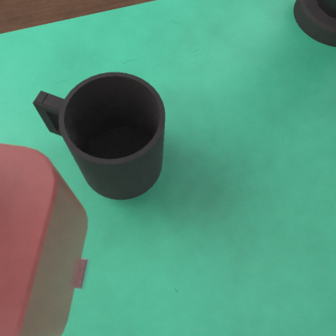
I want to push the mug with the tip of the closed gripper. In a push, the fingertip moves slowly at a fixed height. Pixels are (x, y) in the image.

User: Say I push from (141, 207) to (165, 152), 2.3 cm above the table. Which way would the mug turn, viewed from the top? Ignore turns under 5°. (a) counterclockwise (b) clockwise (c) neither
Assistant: a
